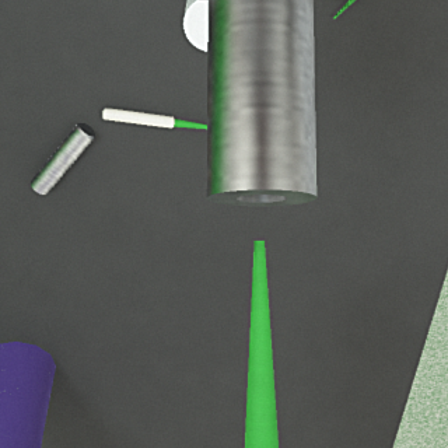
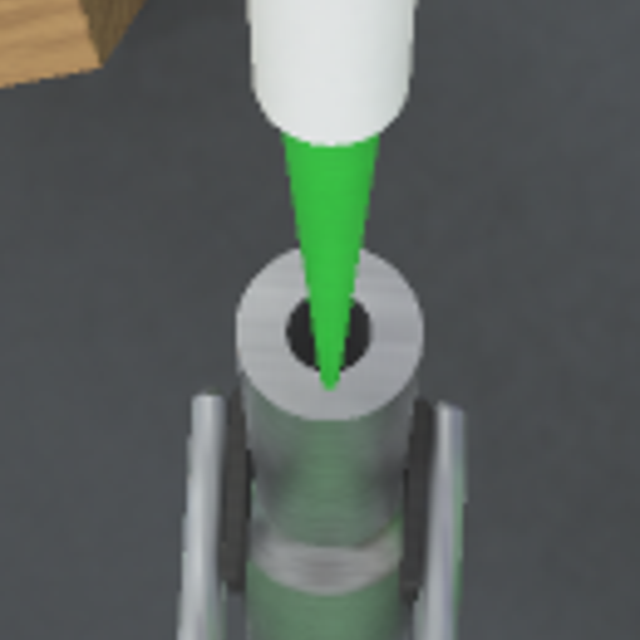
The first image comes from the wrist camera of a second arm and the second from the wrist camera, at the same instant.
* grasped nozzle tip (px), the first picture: (259, 240)
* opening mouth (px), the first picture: (261, 198)
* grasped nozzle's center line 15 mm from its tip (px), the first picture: (261, 388)
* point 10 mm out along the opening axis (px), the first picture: (262, 289)
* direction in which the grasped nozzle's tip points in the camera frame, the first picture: [-0.01, -1.00, 0.04]
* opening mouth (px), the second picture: (329, 331)
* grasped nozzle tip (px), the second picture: (329, 382)
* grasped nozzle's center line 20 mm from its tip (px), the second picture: (330, 240)
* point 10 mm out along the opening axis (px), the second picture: (329, 279)
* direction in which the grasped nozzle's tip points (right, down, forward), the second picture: [-0.03, 0.32, 0.95]
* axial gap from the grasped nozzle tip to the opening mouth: 5 mm
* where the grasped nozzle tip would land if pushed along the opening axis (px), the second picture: (329, 405)
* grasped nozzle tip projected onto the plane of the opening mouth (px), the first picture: (259, 191)

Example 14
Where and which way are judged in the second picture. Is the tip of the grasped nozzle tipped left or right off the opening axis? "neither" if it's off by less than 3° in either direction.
neither

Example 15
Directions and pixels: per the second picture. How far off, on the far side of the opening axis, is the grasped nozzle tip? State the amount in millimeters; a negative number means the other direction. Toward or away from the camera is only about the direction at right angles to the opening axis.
-5

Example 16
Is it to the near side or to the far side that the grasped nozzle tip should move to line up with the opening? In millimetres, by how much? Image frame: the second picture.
5 mm to the far side

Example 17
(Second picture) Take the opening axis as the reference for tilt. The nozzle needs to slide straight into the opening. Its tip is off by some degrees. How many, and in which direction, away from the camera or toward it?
5 degrees, toward the camera.

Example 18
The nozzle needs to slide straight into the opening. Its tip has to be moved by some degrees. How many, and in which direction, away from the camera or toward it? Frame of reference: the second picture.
5 degrees, away from the camera.

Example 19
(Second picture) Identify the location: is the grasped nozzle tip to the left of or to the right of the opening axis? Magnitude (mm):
0 mm
